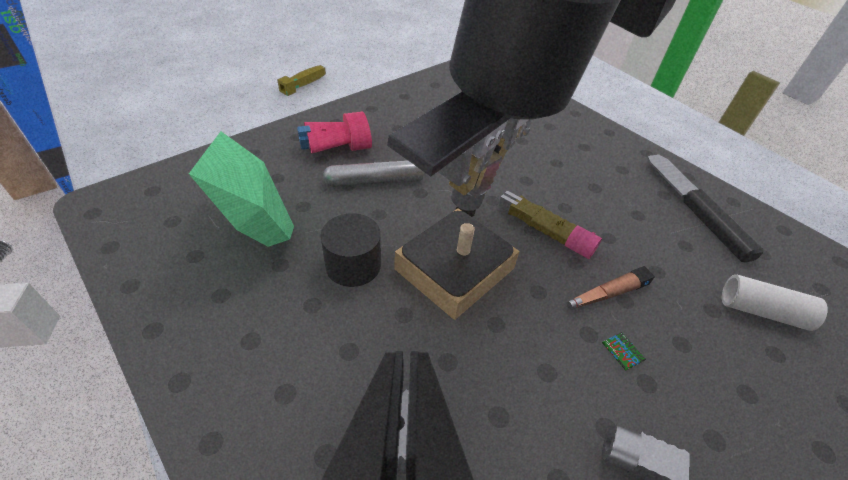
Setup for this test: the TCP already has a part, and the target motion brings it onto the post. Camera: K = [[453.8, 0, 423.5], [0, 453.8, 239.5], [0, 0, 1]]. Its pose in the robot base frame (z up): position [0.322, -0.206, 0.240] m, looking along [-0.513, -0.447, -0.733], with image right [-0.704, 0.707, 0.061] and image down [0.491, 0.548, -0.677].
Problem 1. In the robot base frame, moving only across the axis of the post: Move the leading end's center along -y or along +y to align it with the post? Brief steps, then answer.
Move right ≈ 3.8 mm, along [-0.56, 0.83, 0.00]
Move farther from the camera ≈ -1.8 mm, along [-0.83, -0.56, 0.00]
y: 3.8 × 0.83 + -1.8 × -0.56 = 4.2 mm
Answer: +y
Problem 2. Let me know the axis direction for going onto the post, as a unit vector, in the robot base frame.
[0.00, 0.00, -1.00]
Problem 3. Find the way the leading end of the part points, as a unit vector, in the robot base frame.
[0.03, -0.14, -0.99]
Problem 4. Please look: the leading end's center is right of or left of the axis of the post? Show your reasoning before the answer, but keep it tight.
Leading end at (466, 198), post at (467, 227)
Gap along the axis ≈ 20.4 mm
Pushed straight on, it lands at (461, 224)
Its miss has a component of 6.4 px left
Scale that way ≈ 1.66 px/mm
Offset = 6.4 / 1.66 = 3.9 mm
Answer: left
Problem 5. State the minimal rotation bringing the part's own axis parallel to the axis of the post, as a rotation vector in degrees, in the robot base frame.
[8, 2, 0]
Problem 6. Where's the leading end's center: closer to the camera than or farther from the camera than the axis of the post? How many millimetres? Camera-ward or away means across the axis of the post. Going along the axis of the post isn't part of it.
farther, 1.8 mm
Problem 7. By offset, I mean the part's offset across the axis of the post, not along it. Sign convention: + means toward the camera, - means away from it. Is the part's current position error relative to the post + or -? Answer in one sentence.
The error is -.
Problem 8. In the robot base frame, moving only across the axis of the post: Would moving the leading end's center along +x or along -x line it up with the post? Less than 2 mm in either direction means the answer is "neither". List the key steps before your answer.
Move right ≈ 3.8 mm, along [-0.56, 0.83, 0.00]
Move farther from the camera ≈ -1.8 mm, along [-0.83, -0.56, 0.00]
x: 3.8 × -0.56 + -1.8 × -0.83 = -0.6 mm
Answer: neither
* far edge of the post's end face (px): (468, 223)
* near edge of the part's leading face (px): (464, 210)
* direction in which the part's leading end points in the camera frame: [-0.18, 0.61, 0.77]
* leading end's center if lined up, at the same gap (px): (472, 202)
